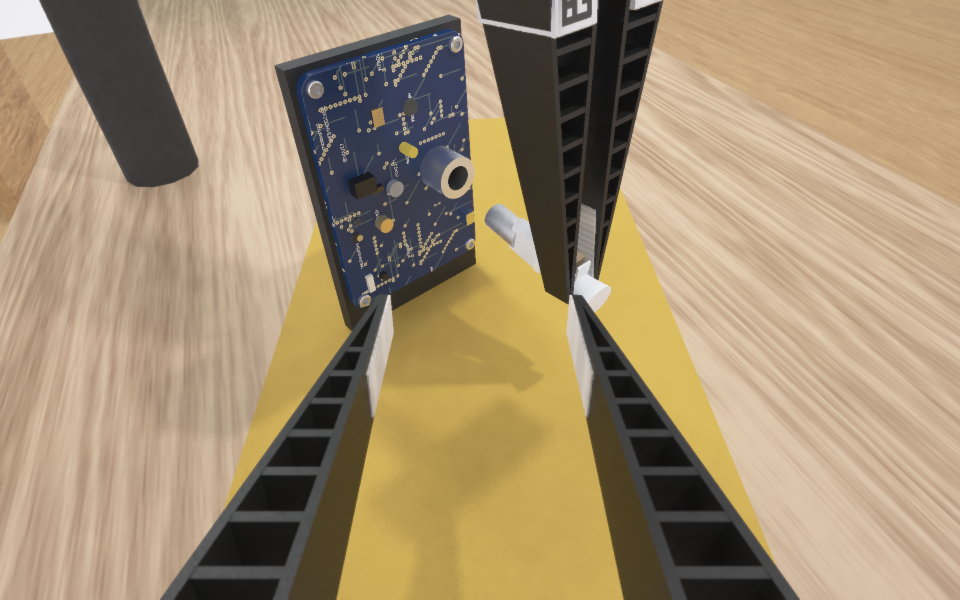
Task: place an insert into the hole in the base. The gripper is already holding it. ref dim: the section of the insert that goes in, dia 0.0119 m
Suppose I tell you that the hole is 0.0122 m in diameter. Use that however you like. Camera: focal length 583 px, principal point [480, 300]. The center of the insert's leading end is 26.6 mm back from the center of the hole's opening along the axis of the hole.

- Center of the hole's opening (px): [458, 178]
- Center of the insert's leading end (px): [493, 214]
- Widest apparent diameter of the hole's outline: 26 px
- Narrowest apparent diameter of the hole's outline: 18 px
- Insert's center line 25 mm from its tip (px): [531, 245]
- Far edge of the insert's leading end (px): [499, 217]
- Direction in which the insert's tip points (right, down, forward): [-0.64, -0.61, 0.46]
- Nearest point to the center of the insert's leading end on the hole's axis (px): [495, 199]
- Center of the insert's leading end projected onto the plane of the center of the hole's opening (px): [457, 192]
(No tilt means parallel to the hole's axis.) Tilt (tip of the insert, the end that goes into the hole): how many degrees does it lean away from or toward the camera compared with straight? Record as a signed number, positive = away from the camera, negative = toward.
-7.0°
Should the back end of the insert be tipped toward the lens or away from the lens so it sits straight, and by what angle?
Toward the lens, 7.0°
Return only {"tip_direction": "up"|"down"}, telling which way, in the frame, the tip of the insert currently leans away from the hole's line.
{"tip_direction": "up"}
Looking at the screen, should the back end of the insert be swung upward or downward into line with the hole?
upward
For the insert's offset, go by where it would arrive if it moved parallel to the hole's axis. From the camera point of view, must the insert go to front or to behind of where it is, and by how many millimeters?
To front, 4.5 mm
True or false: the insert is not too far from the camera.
False
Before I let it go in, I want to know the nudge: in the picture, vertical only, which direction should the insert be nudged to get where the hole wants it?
Up
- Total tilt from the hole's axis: 10.5°
